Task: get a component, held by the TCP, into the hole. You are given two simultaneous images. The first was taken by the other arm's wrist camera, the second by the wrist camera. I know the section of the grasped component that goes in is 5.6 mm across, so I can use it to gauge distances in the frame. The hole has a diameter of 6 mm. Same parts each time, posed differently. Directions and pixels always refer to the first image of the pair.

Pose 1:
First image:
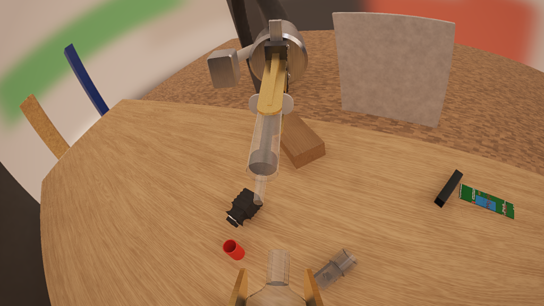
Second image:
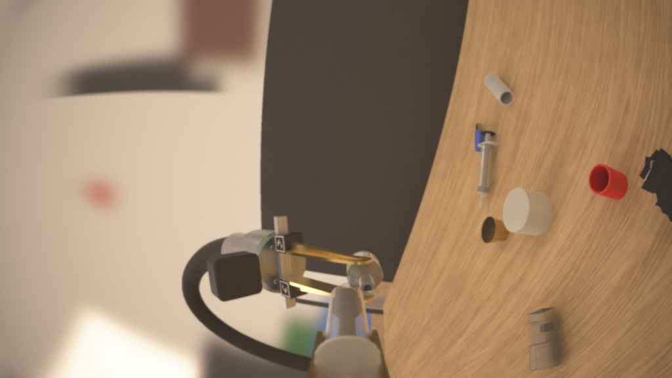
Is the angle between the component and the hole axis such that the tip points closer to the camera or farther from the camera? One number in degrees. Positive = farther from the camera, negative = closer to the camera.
0
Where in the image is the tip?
(258, 202)
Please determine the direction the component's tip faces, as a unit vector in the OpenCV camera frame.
[-0.06, 0.72, -0.70]

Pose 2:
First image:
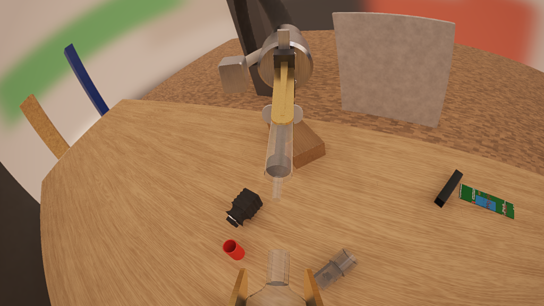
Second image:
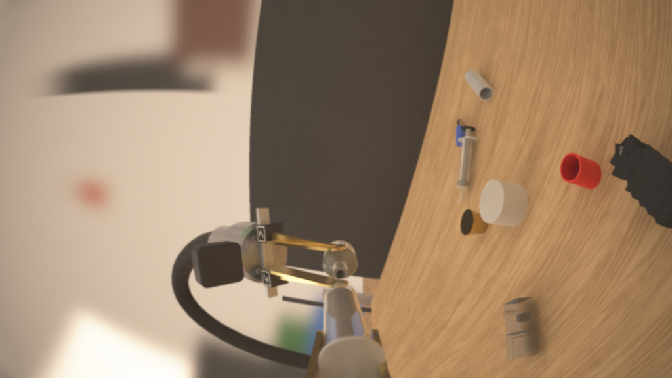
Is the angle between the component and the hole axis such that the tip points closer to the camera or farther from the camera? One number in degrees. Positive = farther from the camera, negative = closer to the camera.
-2
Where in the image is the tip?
(276, 200)
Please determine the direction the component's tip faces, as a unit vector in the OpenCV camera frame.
[-0.06, 0.69, -0.72]
